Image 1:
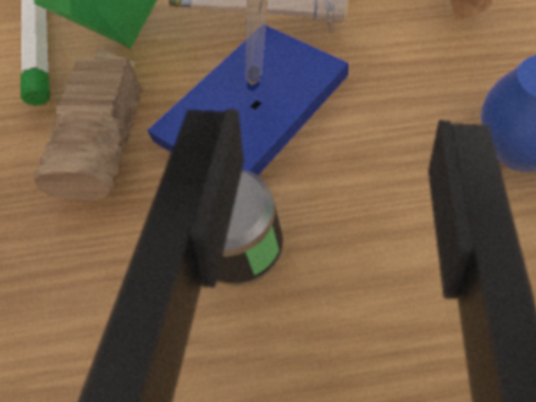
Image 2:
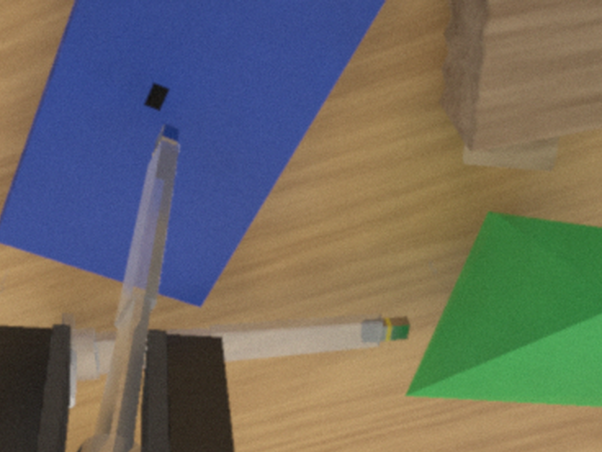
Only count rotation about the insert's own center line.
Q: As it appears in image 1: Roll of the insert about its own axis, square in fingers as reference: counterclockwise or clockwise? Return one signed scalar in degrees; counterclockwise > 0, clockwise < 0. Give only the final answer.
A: -18

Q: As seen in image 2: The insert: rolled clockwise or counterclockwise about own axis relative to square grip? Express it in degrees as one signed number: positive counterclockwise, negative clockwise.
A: -18
